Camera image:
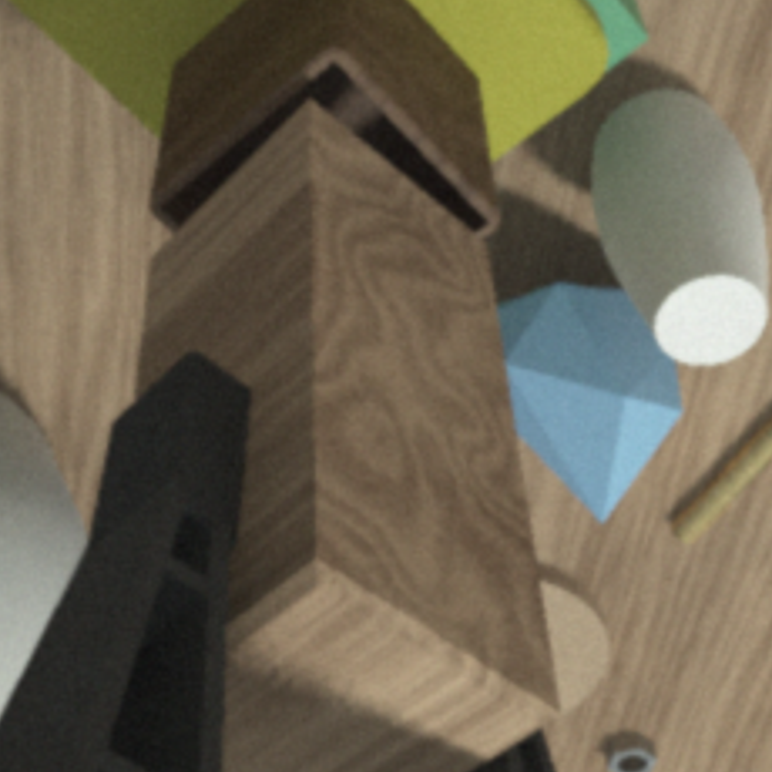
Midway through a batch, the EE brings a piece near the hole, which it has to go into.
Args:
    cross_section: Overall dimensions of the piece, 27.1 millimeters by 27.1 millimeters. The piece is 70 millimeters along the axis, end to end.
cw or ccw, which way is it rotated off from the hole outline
ccw

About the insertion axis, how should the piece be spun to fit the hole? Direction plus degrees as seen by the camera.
CW 5°

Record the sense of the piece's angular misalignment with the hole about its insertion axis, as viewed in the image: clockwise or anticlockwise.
anticlockwise

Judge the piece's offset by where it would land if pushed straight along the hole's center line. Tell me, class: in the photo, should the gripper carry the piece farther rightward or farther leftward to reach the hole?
It should carry it farther rightward.

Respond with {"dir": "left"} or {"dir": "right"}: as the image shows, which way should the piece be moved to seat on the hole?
{"dir": "right"}

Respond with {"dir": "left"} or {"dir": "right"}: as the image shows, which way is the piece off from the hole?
{"dir": "left"}
